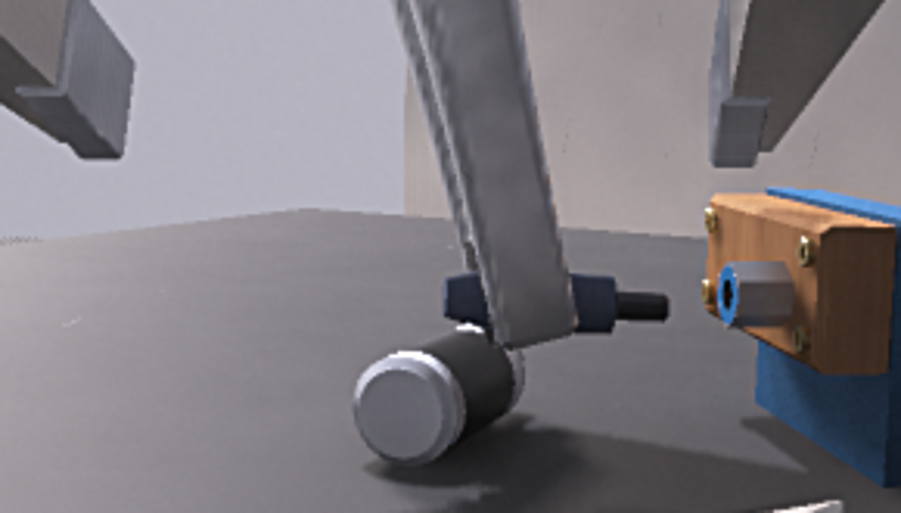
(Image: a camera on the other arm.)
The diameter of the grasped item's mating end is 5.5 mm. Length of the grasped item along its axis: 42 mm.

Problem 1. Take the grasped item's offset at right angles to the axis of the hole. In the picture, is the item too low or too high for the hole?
It's too low in the picture.
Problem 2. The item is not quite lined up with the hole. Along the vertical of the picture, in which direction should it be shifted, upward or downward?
Upward
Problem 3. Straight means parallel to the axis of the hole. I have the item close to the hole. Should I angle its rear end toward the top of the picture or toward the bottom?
Bottom
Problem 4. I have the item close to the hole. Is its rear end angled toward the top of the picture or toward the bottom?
Top
